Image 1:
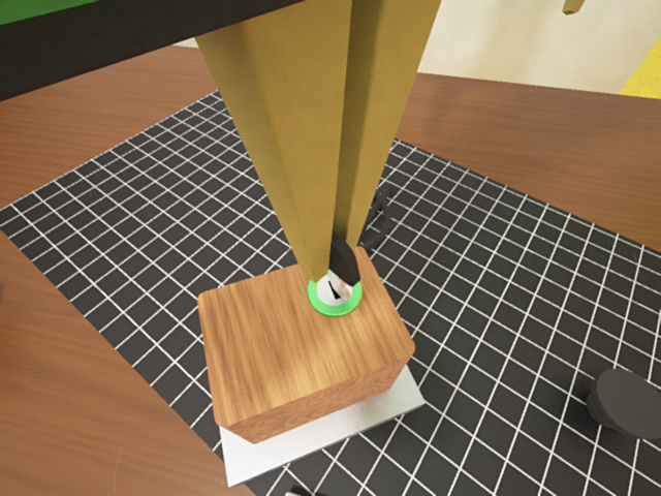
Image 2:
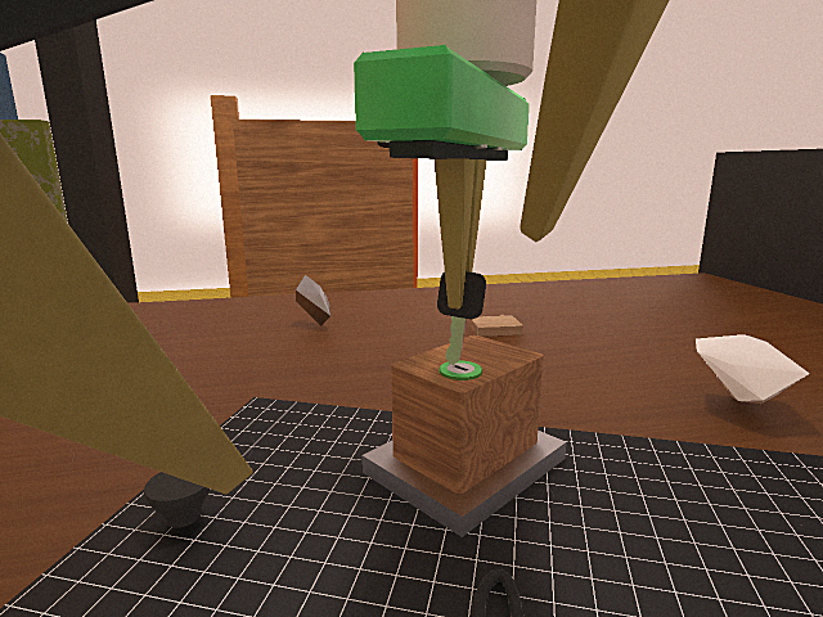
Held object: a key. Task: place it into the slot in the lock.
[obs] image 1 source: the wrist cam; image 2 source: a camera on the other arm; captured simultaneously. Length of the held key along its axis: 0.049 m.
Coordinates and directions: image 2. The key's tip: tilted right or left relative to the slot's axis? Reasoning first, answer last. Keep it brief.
Tip at (451, 364)
20 mm back along its center line: (456, 326)
If it were straight, that would be at (452, 328)
The difference has a component of 4.4 px right
At about 1.93 px/mm, that's 4.4 / 1.93 = 2.3 mm
Its back end leans asin(2.3 / 20) = 7° that way, so its tip points left
Final answer: Left
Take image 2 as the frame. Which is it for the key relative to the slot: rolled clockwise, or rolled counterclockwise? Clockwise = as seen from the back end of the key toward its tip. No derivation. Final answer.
Counterclockwise
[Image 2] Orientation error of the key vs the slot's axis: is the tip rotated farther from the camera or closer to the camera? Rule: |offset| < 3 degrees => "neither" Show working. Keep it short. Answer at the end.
Tip at (451, 364)
20 mm back along its center line: (456, 326)
If it were straight, that would be at (452, 328)
The difference has a component of 2.0 px farther from the camera
At about 0.59 px/mm, that's 2.0 / 0.59 = 3.4 mm
Its back end leans asin(3.4 / 20) = 10° that way, so its tip points closer to the camera
Final answer: Closer
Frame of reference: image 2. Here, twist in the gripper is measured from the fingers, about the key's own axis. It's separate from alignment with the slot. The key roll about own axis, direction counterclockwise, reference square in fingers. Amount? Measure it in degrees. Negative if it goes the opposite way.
0
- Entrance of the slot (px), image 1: (334, 289)
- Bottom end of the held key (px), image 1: (343, 295)
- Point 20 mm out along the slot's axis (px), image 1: (335, 262)
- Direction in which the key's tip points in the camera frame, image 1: [0.17, 0.50, 0.85]
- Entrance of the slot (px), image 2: (460, 368)
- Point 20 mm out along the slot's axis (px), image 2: (461, 331)
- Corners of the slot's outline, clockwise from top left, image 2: (452, 366), (455, 365), (469, 369), (465, 371)
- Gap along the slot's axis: 1.5 mm
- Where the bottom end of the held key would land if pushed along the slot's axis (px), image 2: (451, 366)
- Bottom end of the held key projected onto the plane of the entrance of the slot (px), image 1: (343, 297)
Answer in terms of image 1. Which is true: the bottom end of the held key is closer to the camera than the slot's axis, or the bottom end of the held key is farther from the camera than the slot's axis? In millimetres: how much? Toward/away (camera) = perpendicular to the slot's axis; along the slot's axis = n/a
Closer, 3.3 mm
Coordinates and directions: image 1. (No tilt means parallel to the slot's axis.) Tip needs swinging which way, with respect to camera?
Toward the camera.
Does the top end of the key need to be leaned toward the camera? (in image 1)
No
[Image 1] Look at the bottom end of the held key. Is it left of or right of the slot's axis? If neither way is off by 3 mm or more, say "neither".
Right
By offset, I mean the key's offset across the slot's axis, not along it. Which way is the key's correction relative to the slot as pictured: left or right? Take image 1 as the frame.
Left
